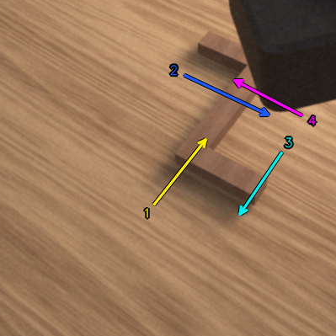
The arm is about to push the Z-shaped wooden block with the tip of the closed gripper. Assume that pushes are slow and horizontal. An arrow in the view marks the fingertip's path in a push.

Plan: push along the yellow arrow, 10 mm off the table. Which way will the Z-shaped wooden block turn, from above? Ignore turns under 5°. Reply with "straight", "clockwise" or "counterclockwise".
straight
